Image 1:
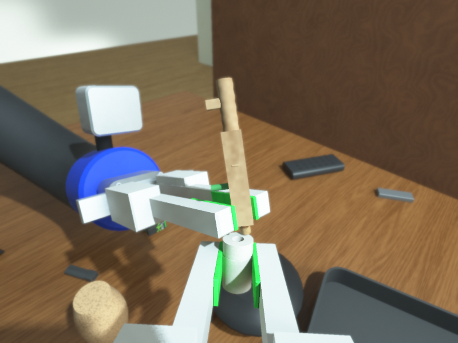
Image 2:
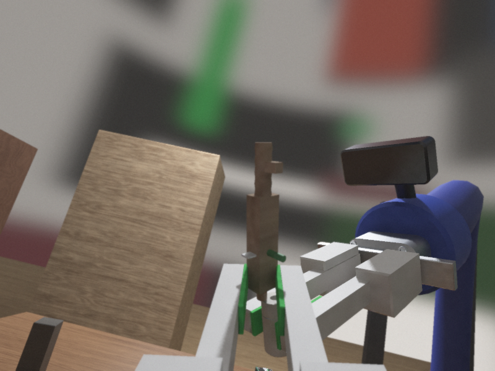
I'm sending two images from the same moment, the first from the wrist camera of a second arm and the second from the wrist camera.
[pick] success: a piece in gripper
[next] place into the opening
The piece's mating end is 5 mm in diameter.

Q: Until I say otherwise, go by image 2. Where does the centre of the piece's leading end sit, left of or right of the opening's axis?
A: left
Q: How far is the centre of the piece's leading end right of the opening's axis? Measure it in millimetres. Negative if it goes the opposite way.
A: -6.4
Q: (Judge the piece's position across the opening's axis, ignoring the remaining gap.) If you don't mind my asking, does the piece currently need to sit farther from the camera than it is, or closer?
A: farther
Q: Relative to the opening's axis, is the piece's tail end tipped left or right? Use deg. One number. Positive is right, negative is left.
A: 4.8
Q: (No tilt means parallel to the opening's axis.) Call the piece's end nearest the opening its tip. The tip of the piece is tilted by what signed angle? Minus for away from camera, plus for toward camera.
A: -8.7°
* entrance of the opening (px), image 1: (238, 238)
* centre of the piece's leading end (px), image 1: (245, 232)
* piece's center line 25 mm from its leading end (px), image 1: (238, 182)
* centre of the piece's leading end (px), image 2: (261, 298)
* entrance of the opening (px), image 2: (275, 297)
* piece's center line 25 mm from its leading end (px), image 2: (262, 246)
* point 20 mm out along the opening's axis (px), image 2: (272, 254)
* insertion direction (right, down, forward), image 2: [0.08, 1.00, 0.02]
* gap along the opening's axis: 0.6 mm
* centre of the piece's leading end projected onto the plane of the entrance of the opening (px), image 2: (261, 299)
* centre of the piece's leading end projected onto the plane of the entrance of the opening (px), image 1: (245, 233)
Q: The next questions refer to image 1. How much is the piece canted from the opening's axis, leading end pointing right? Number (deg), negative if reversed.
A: 9.7
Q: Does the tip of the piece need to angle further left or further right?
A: Further left
